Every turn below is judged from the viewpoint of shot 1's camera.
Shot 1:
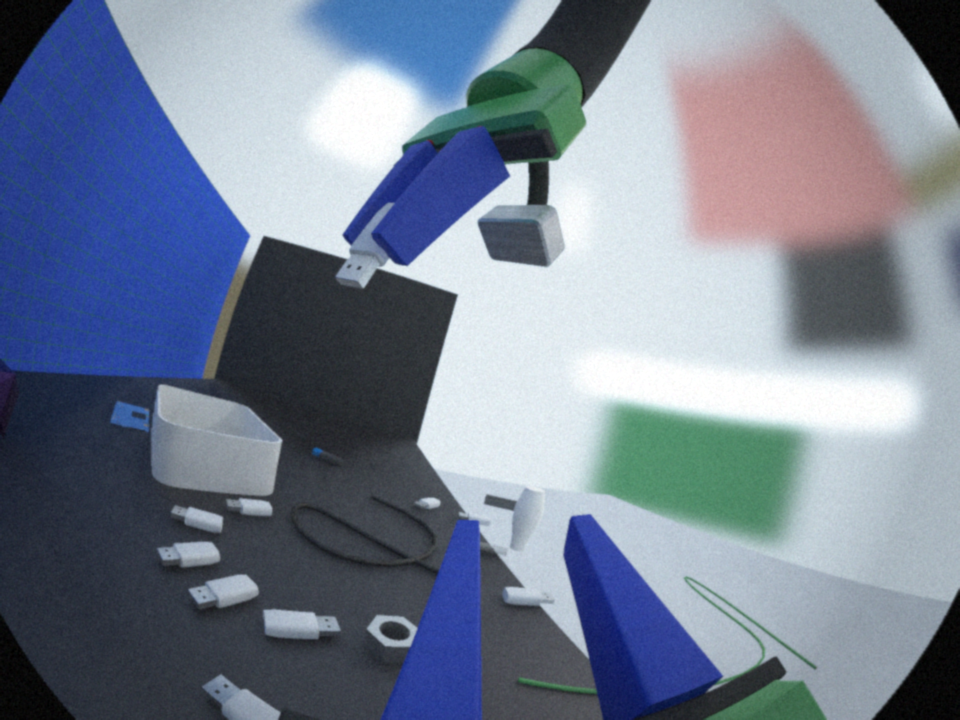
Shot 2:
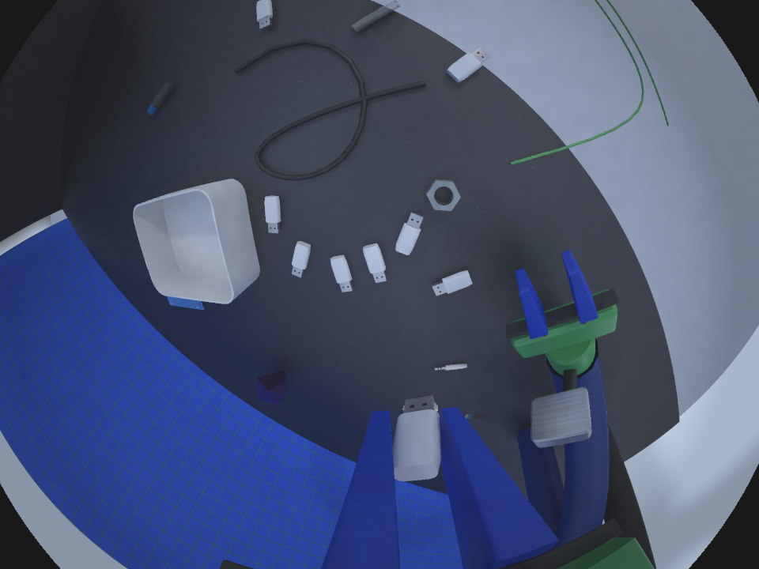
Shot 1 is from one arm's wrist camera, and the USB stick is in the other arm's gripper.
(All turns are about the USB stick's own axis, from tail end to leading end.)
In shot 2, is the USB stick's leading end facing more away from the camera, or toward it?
away
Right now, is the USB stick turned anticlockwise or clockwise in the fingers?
clockwise
